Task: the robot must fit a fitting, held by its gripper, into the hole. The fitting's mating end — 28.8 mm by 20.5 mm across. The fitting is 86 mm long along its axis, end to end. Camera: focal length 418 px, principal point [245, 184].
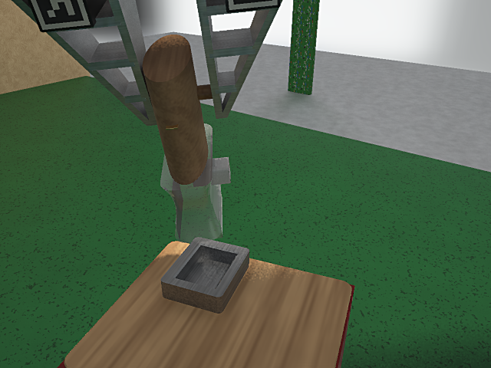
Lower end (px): [202, 219]
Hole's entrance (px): [207, 264]
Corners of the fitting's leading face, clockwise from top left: [184, 203], [221, 199], [222, 237], [181, 241]
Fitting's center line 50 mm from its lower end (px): [184, 137]
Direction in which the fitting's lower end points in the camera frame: [0.08, 0.76, 0.65]
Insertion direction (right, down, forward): [-0.01, 0.89, 0.47]
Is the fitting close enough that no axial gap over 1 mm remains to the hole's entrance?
No
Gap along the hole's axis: 31 mm
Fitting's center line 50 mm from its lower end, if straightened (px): [198, 125]
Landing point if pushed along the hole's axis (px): [204, 268]
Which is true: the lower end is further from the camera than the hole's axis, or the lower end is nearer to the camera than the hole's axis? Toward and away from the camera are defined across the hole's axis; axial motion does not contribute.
Nearer
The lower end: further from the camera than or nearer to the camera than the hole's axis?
Nearer
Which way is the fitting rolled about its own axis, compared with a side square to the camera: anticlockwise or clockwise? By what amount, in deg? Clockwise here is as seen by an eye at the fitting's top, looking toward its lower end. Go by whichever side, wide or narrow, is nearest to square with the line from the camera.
Clockwise, 10°
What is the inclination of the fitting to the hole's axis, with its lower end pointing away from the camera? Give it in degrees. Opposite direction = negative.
12
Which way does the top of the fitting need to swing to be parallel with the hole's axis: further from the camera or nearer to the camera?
Further
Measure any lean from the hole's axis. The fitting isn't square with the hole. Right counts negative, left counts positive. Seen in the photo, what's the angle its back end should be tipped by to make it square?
-7°
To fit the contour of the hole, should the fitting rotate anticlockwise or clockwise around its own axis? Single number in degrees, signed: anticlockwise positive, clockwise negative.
-23
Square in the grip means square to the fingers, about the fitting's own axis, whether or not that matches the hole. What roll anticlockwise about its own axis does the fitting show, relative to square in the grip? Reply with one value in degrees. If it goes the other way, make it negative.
0
